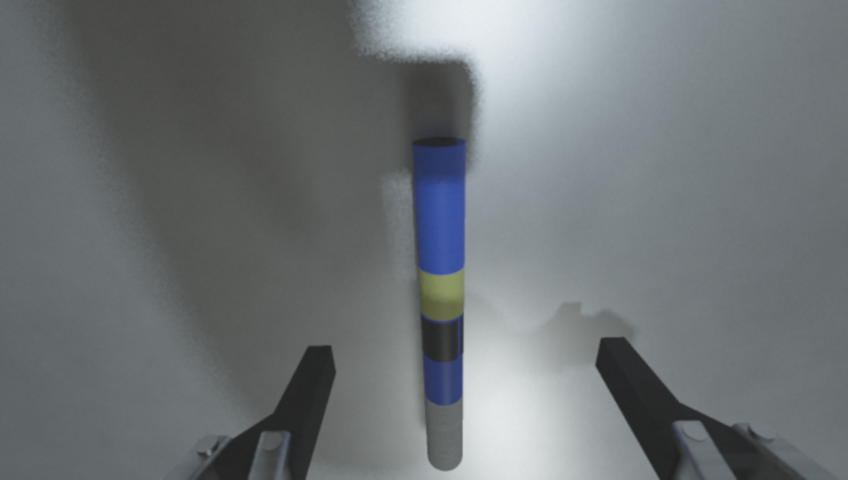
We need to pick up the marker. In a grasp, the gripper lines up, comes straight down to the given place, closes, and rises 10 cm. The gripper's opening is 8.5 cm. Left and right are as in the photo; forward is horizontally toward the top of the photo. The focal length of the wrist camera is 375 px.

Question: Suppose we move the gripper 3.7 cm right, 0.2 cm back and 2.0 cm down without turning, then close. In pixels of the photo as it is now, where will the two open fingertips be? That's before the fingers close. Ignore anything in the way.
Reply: (443, 324) and (672, 317)

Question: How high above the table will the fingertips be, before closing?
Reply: 0.7 cm

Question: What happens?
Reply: A finger hits the marker on the way in.

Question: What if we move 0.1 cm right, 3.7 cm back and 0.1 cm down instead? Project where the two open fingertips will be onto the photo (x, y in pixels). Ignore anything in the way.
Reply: (346, 435) and (578, 429)

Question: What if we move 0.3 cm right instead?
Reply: (343, 359) and (607, 352)

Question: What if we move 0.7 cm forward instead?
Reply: (331, 341) and (602, 333)

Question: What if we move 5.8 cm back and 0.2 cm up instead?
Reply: (348, 479) and (569, 474)
